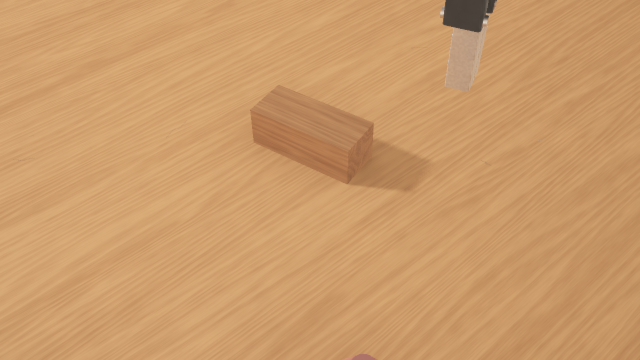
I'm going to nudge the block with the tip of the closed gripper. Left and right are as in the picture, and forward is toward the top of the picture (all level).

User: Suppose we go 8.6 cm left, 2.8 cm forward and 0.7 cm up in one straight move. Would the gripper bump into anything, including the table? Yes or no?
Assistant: No
